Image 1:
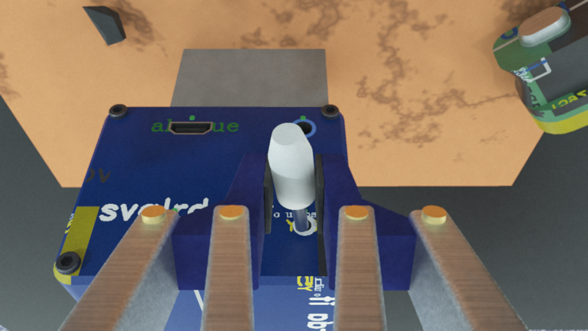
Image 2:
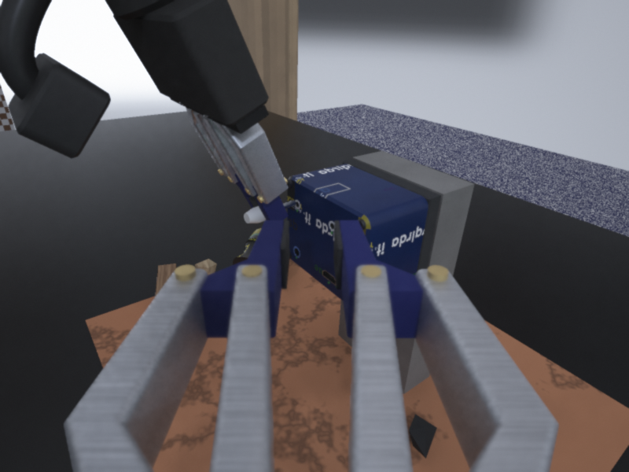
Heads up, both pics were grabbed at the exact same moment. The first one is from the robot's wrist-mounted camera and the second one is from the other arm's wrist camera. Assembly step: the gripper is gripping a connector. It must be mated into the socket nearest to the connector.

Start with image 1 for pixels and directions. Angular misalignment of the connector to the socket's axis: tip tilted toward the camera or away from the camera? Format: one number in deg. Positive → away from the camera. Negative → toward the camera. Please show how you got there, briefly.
Tip at (302, 227)
30 mm back along its center line: (292, 165)
If it were straight, that would be at (303, 164)
The difference has a component of 0.6 px toward the camera
At about 3.12 px/mm, that's 0.6 / 3.12 = 0.2 mm
Its rear end leans asin(0.2 / 30) = 0° that way
=> 0
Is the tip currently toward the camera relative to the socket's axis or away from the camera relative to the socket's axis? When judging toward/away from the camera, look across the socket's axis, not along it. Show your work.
Image 1: tip at (302, 227), socket at (304, 225)
Image 2: tip at (294, 202), socket at (297, 204)
Let g be the gap along the axis, d the offset away from image 1's camera, and s the offset to the right in image 1
s ≈ -0.7 mm
In image 1 it looks -0.7 mm out along the axis: 0.52 g + 0.85 d = -0.7
In image 2 it looks 1.5 mm out along the axis: 0.85 g + 0.27 d + 0.44 s = 1.5
Solving: g = 3.0 mm, d = -2.6 mm
=> Toward
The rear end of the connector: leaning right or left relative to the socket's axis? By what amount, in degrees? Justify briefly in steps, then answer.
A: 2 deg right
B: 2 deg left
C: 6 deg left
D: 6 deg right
Tip at (302, 227)
30 mm back along its center line: (292, 165)
If it were straight, that would be at (303, 164)
The difference has a component of 11.7 px left
At about 4.0 px/mm, that's 11.7 / 4.0 = 2.9 mm
Its rear end leans asin(2.9 / 30) = 6° that way, so its tip points right
=> C
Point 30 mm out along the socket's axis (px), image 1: (306, 164)
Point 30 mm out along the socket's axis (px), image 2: (262, 214)
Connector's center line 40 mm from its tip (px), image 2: (248, 217)
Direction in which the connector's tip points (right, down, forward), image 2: [0.74, -0.29, 0.60]
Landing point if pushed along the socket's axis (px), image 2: (298, 201)
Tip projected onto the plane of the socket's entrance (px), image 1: (301, 232)
